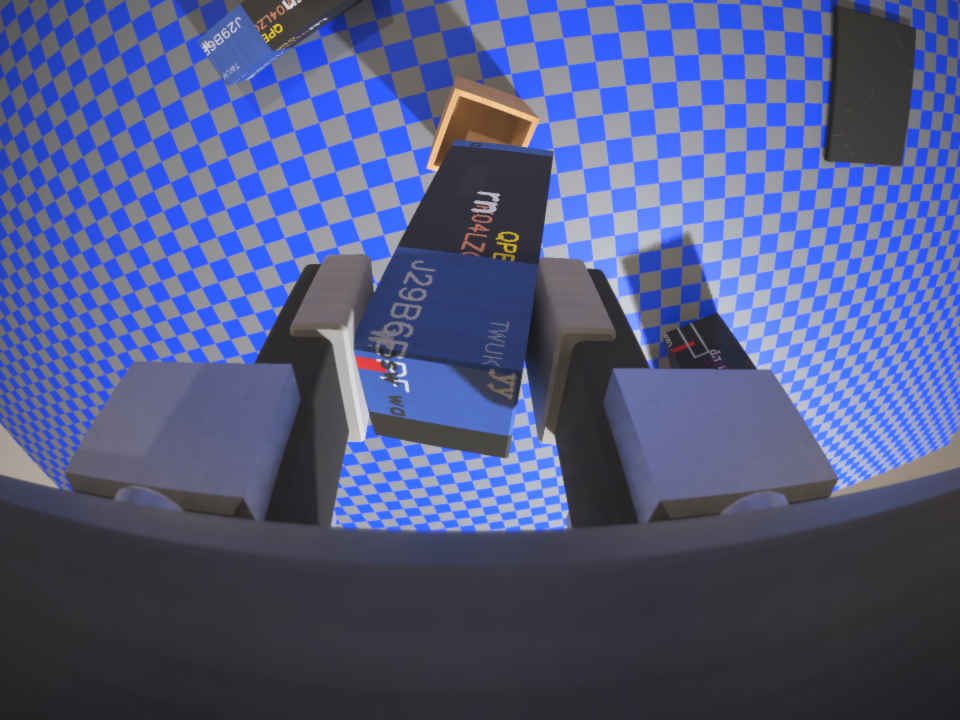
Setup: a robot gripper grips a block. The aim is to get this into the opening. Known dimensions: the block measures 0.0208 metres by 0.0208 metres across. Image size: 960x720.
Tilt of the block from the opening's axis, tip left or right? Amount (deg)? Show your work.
Tip at [501, 185]
50 mm back along its center line: [451, 355]
If it were straight, that would be at [530, 306]
The difference has a component of 77.0 px left
At about 7.32 px/mm, that's 77.0 / 7.32 = 10.5 mm
Its rear end leans asin(10.5 / 50) = 12° that way, so its tip points right
Answer: right, 12°

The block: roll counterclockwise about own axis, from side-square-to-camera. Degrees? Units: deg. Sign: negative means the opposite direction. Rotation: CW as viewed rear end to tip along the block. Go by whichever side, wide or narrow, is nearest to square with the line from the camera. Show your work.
Across its tip, its midline runs from [457, 180] to [546, 191]
Square to the camera, that would run from [458, 173] to [544, 198]
So it's rolled about 11° counterclockwise
Answer: 11

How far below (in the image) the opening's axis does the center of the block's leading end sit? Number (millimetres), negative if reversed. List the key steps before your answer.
Tip at [501, 185], opening at [482, 142]
Gap along the axis ≈ 32.2 mm
Pushed straight in, it lands at [492, 151]
Its miss has a component of 8.3 px toward the bottom of the picture
Scale that way ≈ 3.37 px/mm
Offset = 8.3 / 3.37 = 2.5 mm
Answer: 2.5

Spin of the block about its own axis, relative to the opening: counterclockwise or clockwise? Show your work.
Across its tip, its midline runs from [457, 180] to [546, 191]
Matched to the opening, that would run from [459, 169] to [542, 203]
So it's rolled about 18° counterclockwise
Answer: counterclockwise

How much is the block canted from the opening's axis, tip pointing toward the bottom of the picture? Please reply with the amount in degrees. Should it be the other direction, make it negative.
-11

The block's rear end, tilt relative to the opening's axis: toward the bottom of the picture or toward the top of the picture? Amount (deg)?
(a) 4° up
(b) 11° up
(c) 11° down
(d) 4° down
c
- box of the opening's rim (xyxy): [433, 95, 532, 188]
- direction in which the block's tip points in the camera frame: [0.18, -0.75, 0.63]
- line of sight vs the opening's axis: 13°
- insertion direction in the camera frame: [-0.04, -0.63, 0.78]
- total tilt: 16°
